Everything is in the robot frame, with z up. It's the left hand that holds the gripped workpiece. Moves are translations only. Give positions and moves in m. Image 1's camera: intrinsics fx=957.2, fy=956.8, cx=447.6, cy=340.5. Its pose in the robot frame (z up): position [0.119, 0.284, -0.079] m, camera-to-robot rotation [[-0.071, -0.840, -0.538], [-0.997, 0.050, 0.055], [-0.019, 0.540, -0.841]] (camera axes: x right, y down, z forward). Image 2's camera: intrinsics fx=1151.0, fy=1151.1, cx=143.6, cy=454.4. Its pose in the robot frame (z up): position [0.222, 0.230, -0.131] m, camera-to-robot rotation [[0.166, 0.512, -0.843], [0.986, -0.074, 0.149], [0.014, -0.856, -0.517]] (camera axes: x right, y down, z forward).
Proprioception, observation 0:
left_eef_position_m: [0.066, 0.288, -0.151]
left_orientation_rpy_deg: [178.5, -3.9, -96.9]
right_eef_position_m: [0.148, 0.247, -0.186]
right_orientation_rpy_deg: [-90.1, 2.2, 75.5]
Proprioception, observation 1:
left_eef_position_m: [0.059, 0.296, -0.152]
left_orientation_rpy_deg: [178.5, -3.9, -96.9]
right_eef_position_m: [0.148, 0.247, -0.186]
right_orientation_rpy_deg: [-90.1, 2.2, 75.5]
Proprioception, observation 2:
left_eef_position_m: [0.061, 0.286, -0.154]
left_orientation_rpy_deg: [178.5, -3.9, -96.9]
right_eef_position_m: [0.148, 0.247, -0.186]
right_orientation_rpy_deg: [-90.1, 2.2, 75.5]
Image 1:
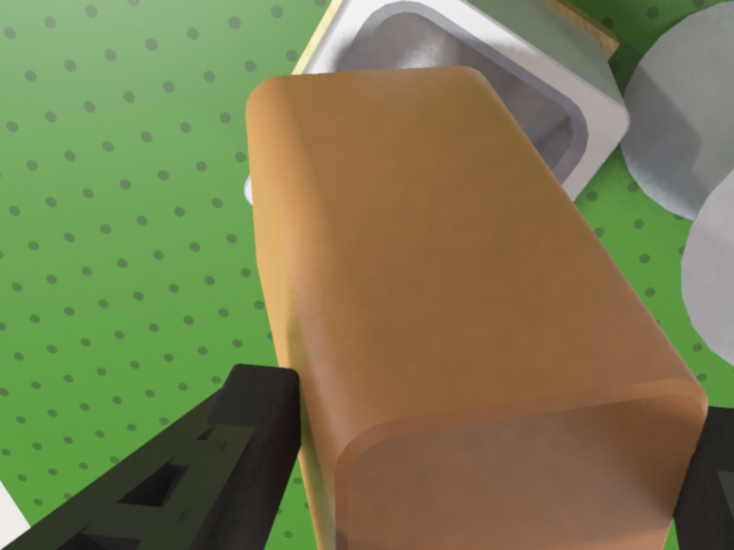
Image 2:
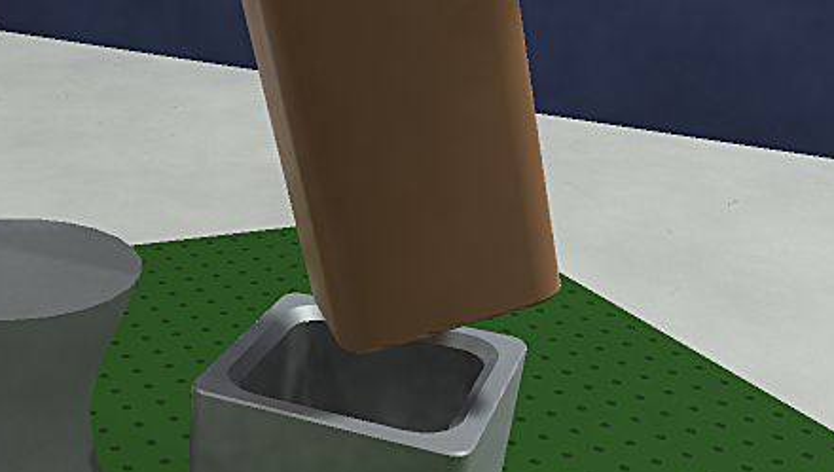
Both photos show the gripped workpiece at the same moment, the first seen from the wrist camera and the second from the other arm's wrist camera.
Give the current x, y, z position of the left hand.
[0.061, 0.286, -0.154]
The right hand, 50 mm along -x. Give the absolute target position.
[0.098, 0.247, -0.186]
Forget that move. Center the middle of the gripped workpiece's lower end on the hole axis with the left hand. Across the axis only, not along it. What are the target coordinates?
[0.059, 0.278, -0.154]
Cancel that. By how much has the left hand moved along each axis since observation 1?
[0.002, -0.010, -0.002]
